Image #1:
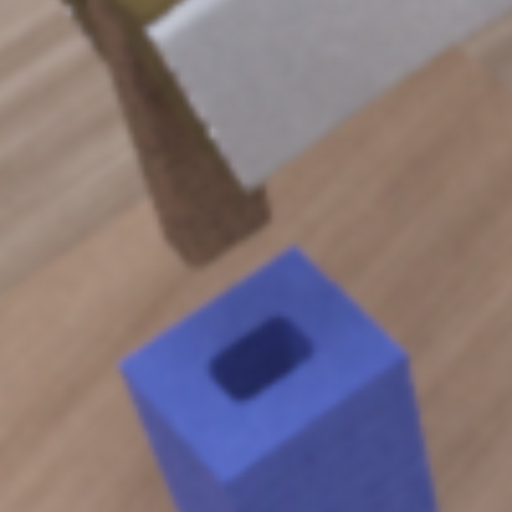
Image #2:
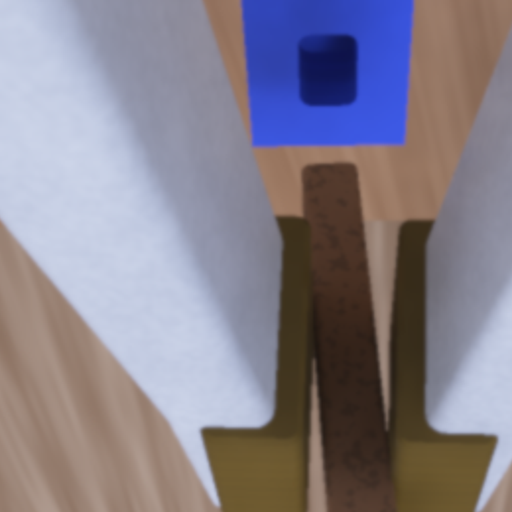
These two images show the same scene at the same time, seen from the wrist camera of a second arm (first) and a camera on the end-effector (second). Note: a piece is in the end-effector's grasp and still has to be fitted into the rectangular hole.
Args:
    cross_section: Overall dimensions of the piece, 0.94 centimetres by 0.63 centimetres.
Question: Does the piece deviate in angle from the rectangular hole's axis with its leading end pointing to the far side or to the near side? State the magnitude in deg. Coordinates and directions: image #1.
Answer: Far side, 3°
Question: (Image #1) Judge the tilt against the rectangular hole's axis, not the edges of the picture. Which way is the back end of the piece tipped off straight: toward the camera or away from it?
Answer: The back end is tipped toward the camera.
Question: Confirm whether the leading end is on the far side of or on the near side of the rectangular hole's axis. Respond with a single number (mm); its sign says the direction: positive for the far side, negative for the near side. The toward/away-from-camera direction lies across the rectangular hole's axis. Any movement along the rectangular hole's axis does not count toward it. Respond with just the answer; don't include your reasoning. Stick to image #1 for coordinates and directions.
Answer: 0
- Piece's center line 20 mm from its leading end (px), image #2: [342, 330]
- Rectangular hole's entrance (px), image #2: [328, 71]
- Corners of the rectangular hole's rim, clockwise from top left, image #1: [200, 365], [280, 310], [321, 351], [239, 408]
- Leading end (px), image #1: [218, 227]
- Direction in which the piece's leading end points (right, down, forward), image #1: [0.01, 0.49, 0.87]
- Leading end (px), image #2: [329, 193]
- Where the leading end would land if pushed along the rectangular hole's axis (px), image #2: [325, 73]
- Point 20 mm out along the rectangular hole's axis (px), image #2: [331, 187]
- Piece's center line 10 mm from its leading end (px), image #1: [198, 159]
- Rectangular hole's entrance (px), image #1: [260, 358]
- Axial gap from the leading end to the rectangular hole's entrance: 21 mm
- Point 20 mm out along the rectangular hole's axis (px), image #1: [223, 232]
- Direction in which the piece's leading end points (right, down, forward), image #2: [-0.08, -0.87, 0.48]
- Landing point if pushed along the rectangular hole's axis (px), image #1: [256, 358]
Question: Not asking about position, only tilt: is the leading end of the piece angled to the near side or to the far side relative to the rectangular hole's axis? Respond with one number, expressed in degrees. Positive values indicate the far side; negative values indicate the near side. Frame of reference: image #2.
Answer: -1
